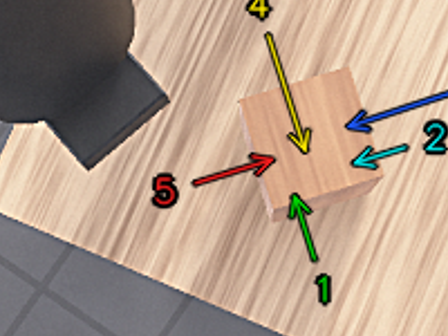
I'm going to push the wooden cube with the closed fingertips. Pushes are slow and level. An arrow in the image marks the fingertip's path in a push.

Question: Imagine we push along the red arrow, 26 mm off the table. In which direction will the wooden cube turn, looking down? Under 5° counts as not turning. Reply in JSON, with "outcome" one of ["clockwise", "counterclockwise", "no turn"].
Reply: {"outcome": "no turn"}
